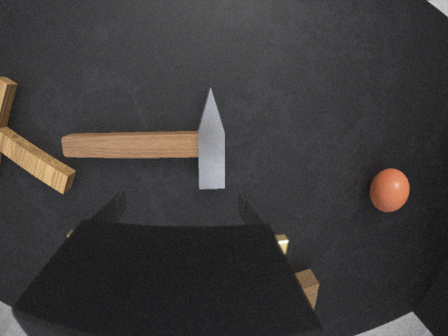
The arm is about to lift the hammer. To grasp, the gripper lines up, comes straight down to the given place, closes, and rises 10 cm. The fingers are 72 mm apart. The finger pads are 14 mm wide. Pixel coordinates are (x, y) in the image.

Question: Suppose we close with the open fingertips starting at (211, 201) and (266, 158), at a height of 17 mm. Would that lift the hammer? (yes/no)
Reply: no
